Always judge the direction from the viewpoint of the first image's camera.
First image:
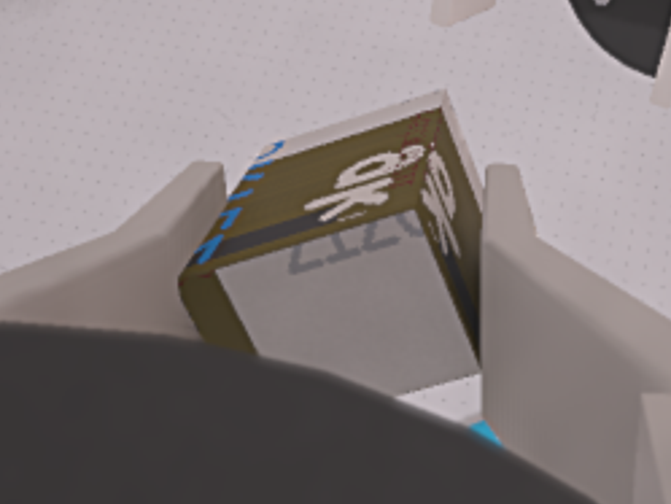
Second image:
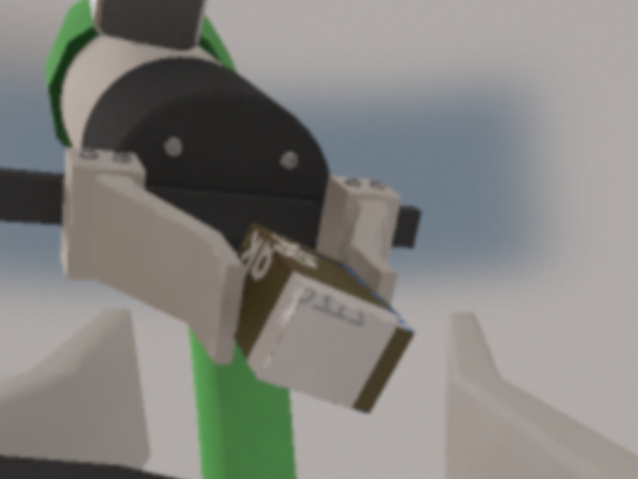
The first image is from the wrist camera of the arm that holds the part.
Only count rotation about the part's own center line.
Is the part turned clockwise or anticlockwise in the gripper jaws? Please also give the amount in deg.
19.1° anticlockwise

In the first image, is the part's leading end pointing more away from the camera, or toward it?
away
